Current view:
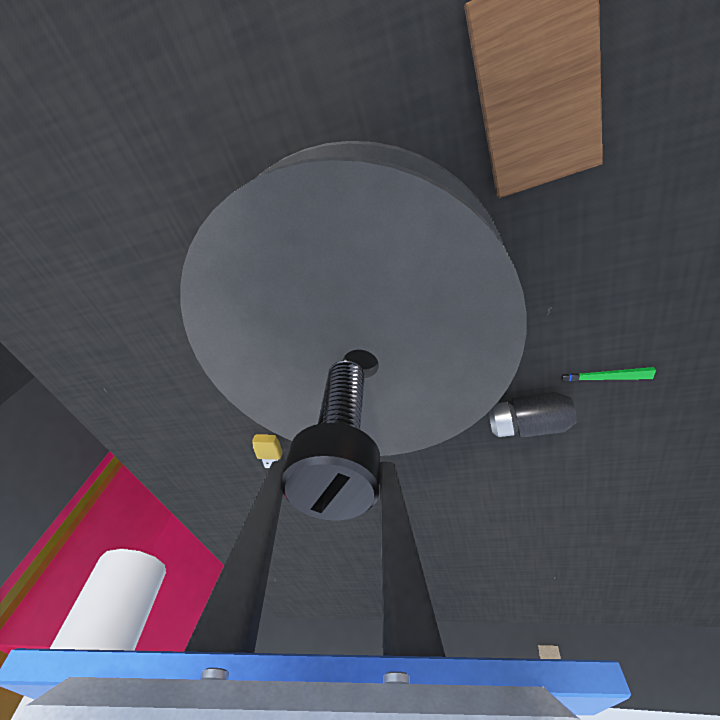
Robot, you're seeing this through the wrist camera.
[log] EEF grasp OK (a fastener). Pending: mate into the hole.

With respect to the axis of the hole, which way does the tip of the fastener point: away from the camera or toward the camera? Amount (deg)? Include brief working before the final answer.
If it were straight, the fastener would be seen about 41° from end-on
It's seen about 37° from end-on
Its rear end leans 41 - 37 = 4° toward the camera, so its tip points away from the camera
Final answer: away, 4°
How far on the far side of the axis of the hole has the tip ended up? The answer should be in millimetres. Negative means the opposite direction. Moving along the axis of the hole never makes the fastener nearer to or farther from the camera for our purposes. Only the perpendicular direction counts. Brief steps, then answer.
Tip at (346, 374), hole at (360, 364)
Gap along the axis ≈ 7.4 mm
Pushed straight in, it lands at (349, 363)
Its miss has a component of 1.6 px away from the camera
Scale that way ≈ 1.74 px/mm
Offset = 1.6 / 1.74 = 0.9 mm
Final answer: 0.9
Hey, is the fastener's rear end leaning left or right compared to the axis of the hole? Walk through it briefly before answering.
Tip at (346, 374)
50 mm back along its center line: (333, 466)
If it were straight, that would be at (323, 470)
The difference has a component of 8.8 px right
At about 3.05 px/mm, that's 8.8 / 3.05 = 2.9 mm
Its rear end leans asin(2.9 / 50) = 3° that way, so its tip points left
Final answer: right
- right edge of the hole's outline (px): (378, 368)
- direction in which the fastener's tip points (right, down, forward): [0.05, -0.57, 0.82]
